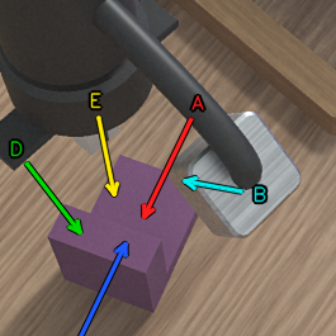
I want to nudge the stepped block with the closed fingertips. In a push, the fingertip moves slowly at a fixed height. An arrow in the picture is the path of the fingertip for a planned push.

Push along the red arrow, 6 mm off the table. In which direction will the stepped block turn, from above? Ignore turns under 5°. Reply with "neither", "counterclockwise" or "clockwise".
neither

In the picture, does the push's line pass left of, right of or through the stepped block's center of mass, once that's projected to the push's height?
Through it

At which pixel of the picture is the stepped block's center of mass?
(123, 243)

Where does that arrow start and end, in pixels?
From (191, 119) to (144, 216)
